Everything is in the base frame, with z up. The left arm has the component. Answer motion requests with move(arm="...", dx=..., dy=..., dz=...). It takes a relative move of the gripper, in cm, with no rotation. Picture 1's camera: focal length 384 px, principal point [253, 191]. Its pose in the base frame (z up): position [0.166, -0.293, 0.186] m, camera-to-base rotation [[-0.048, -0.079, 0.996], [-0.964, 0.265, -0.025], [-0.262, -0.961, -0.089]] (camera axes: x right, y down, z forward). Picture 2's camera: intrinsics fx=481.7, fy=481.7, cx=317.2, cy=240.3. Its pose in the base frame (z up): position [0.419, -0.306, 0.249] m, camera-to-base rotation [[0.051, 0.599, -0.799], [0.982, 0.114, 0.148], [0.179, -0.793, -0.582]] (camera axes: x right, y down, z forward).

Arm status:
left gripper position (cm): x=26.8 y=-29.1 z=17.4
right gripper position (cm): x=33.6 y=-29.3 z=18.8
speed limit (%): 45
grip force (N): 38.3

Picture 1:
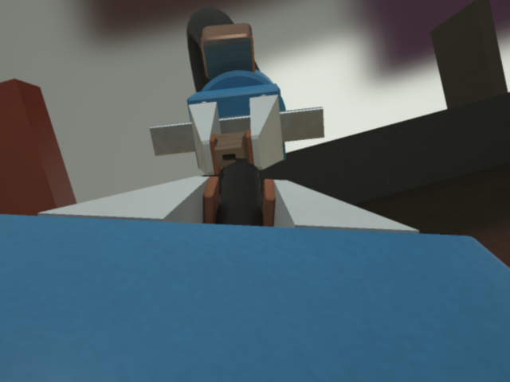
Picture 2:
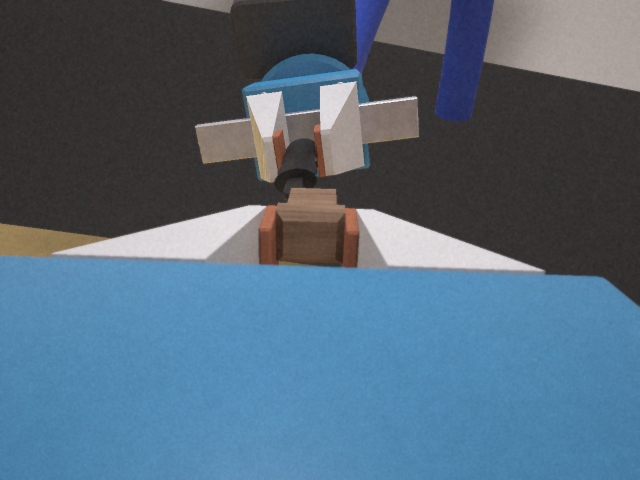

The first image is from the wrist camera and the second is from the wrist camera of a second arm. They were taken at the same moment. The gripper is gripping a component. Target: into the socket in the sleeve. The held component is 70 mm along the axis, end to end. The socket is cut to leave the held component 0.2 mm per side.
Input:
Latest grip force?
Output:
38.3 N

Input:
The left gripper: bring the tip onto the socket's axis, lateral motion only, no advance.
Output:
move(arm="left", dx=0.0, dy=0.5, dz=0.1)

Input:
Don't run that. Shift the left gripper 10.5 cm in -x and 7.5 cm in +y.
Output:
move(arm="left", dx=-10.5, dy=7.5, dz=0.0)
